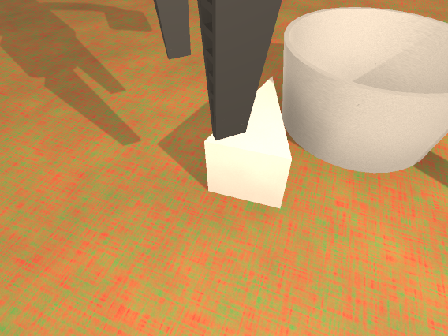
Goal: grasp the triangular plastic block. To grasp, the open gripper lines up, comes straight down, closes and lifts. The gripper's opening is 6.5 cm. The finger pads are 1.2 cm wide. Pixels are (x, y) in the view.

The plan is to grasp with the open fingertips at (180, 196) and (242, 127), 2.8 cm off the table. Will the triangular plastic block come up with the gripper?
No
